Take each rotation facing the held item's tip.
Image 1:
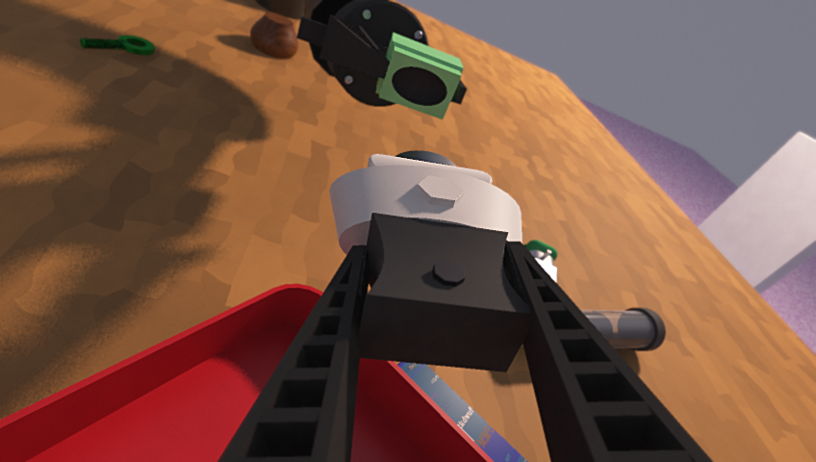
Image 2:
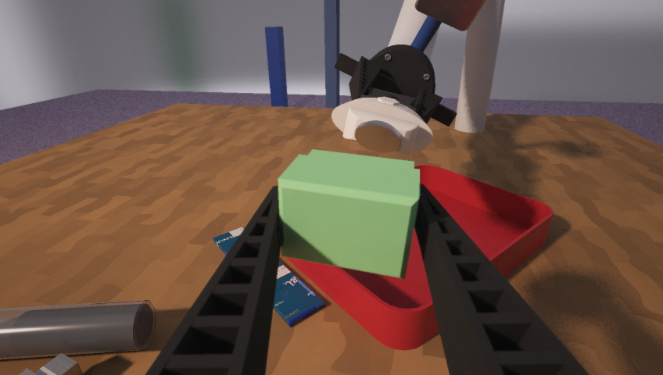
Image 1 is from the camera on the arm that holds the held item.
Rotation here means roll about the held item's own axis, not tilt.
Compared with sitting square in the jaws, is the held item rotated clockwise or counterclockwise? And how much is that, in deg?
13° counterclockwise
